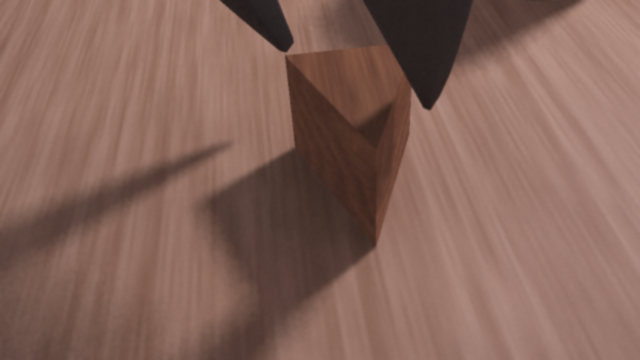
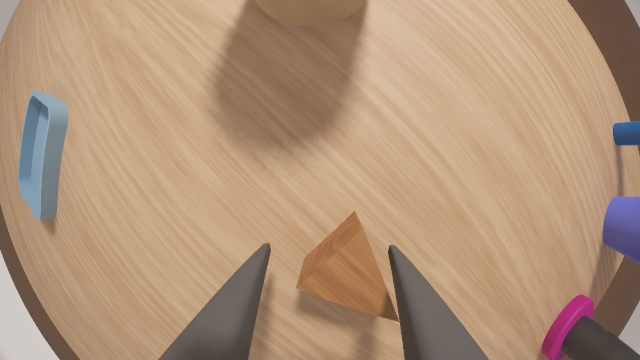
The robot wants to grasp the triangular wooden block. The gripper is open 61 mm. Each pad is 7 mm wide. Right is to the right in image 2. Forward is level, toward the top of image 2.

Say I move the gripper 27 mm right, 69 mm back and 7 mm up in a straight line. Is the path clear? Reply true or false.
true
